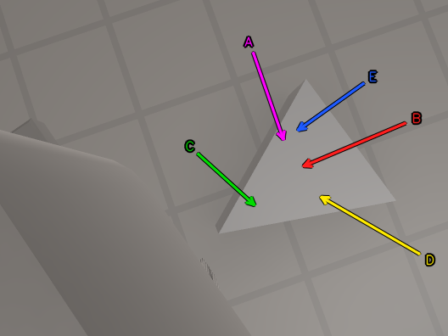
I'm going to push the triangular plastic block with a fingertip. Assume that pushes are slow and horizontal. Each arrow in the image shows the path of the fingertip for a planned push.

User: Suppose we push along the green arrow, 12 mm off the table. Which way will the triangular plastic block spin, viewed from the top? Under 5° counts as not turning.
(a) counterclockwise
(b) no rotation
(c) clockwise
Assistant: a
